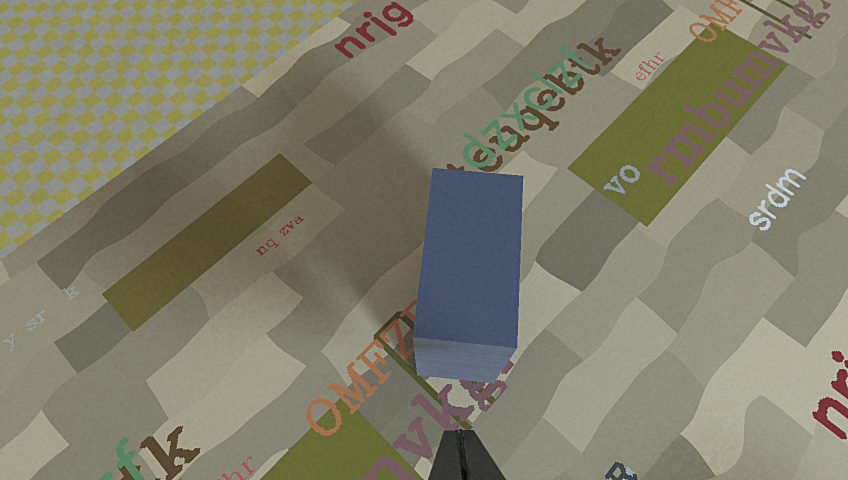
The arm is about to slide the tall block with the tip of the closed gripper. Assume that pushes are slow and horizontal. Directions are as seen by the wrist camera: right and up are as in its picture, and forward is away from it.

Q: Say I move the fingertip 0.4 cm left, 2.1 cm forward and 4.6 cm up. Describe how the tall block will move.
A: It slides, and turns clockwise by about 5° (seen from above).

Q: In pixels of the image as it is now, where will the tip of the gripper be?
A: (444, 306)

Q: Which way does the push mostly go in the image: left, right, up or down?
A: up

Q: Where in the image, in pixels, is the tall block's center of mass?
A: (465, 284)
